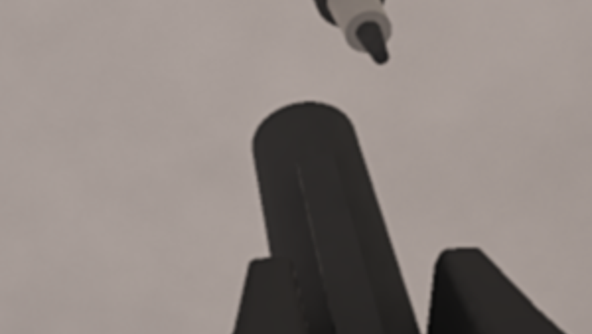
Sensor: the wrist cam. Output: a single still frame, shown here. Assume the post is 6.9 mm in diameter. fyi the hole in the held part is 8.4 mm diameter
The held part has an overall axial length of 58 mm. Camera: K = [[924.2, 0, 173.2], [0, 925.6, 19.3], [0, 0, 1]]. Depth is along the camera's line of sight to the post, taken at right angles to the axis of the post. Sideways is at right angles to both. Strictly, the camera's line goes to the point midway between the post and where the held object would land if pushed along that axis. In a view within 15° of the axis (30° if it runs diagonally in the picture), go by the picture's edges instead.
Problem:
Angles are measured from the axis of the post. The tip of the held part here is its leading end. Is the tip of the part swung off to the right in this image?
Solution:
Yes.

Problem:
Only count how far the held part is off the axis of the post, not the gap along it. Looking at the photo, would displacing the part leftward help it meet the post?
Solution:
No

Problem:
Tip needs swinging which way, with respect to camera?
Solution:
Away from the camera.

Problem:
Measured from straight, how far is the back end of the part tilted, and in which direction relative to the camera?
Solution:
5.6°, away from the camera

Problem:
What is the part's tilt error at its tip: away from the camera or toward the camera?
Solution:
The tip is off by 5.6° toward the camera.
